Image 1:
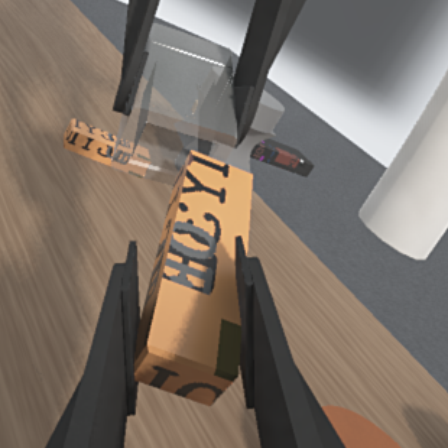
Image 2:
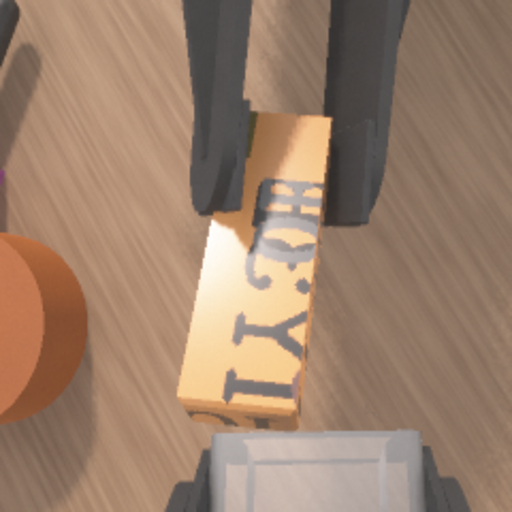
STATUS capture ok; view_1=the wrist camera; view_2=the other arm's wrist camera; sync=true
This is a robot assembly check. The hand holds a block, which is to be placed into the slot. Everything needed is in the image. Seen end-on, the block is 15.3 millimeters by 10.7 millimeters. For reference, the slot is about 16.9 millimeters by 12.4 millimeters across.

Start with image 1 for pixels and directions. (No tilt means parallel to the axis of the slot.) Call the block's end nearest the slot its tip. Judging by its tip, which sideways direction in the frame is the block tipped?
Right
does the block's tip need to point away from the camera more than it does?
no
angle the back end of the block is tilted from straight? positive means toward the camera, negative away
+2°
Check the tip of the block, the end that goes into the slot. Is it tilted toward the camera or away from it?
Away from it
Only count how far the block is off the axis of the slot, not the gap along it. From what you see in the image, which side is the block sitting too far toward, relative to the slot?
The right
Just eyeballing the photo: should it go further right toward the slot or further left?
It should go further left.
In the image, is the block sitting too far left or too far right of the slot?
Right
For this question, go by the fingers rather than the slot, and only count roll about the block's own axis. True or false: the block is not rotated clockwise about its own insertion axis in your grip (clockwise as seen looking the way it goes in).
False
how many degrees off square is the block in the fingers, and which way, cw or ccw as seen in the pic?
22° cw
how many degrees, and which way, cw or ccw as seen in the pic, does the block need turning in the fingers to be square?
22° ccw
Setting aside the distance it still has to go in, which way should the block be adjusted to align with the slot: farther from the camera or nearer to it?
Nearer
